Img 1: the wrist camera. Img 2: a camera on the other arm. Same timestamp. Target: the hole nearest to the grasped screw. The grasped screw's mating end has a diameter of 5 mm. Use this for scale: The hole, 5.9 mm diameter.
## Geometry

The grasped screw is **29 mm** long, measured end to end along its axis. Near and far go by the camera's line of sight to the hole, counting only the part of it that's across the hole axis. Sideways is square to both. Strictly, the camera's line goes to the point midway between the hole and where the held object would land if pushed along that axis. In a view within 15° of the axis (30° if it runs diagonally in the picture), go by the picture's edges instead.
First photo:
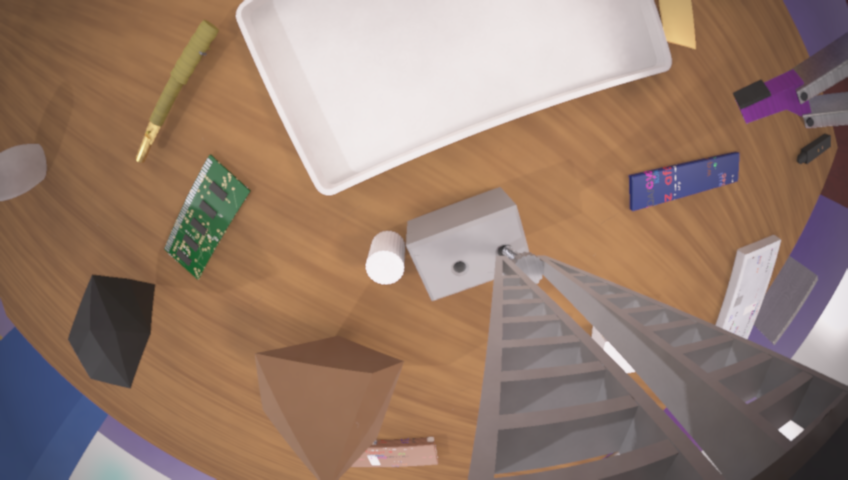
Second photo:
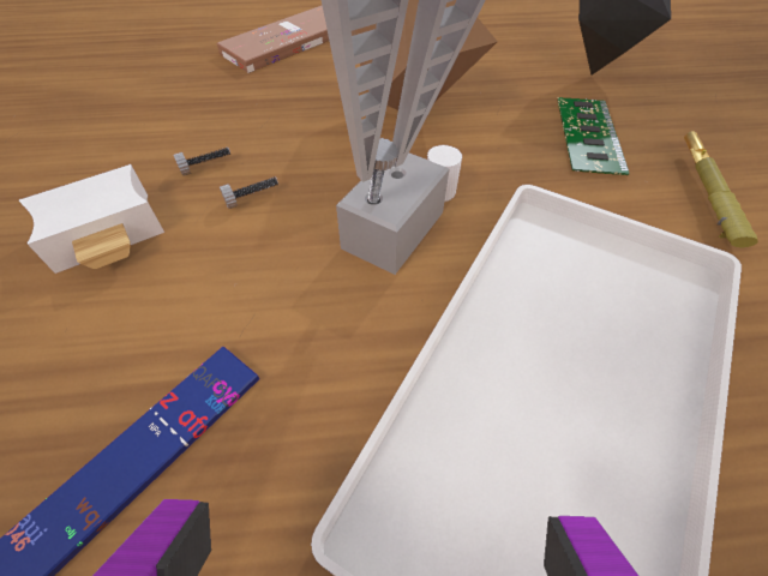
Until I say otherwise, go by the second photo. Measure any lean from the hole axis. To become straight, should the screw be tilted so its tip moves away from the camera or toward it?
It should be tilted so its tip moves toward the camera.
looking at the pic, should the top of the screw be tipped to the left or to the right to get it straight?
left
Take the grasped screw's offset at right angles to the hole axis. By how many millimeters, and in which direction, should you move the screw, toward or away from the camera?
2 mm away from the camera
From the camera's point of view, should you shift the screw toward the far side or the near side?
The far side
